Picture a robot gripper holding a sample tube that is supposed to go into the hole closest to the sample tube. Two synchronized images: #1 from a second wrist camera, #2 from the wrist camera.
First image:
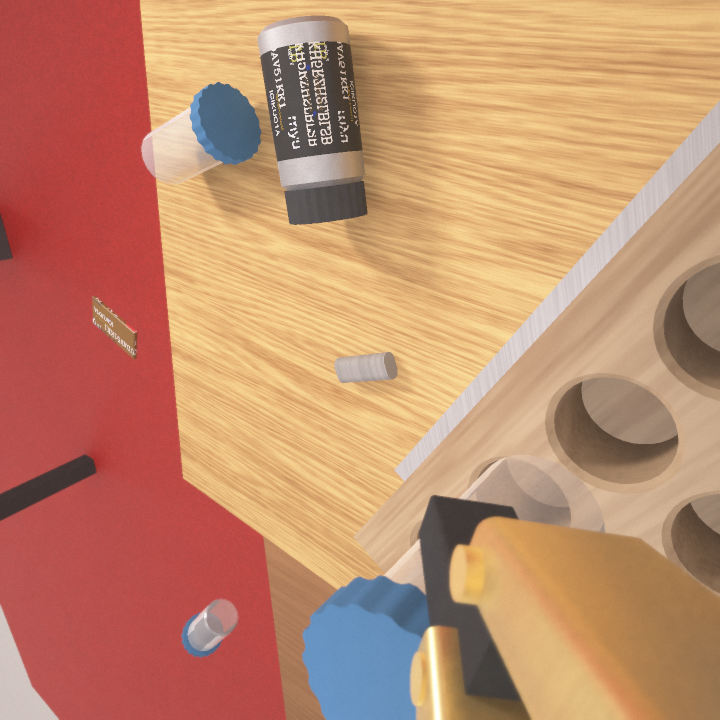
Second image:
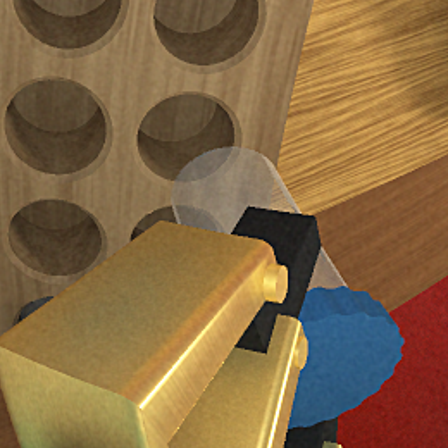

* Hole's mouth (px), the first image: (610, 434)
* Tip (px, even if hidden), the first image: (539, 511)
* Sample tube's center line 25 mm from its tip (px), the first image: (483, 587)
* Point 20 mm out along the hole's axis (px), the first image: (582, 477)
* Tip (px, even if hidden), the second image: (225, 191)
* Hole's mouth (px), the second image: (187, 142)
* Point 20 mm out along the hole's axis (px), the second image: (204, 187)
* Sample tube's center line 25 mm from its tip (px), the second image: (262, 269)
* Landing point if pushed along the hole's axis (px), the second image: (196, 123)
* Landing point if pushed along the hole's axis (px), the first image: (586, 443)

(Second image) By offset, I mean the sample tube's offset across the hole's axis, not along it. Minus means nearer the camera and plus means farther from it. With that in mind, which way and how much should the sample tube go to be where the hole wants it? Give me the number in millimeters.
+4.6 mm

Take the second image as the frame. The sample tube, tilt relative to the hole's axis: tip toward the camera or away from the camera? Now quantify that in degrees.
3° toward

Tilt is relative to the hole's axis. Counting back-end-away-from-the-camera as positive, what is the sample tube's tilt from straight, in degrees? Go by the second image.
3 degrees

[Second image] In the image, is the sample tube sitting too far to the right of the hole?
Yes

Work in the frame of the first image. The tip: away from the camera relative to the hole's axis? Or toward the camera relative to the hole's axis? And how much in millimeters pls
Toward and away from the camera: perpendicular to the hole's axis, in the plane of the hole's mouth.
5.4 mm away
